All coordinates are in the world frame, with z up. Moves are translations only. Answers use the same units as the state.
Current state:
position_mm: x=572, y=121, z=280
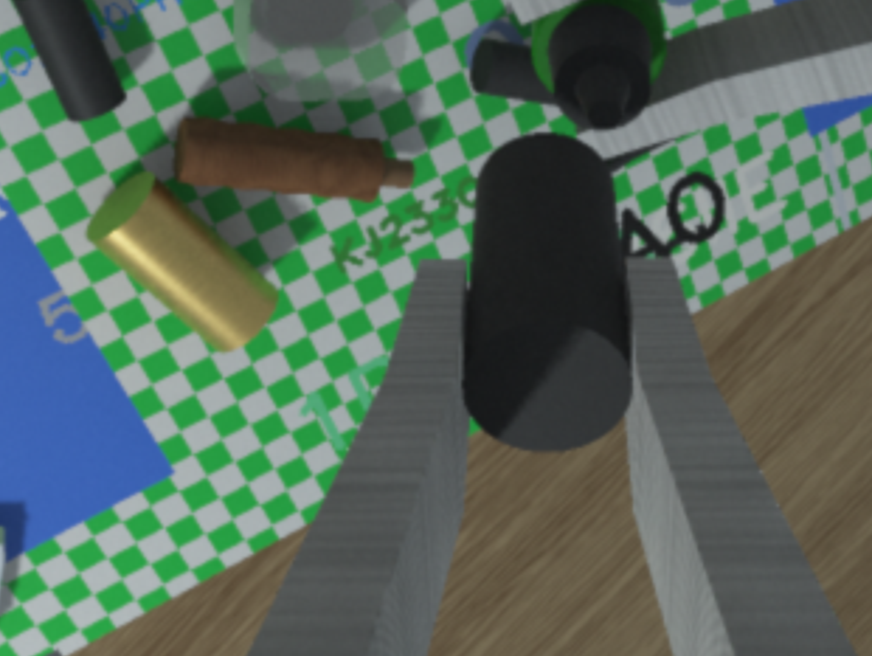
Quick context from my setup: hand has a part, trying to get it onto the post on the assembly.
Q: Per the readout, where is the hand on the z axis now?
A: 280
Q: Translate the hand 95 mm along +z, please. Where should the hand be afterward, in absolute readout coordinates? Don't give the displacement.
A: x=572, y=121, z=375
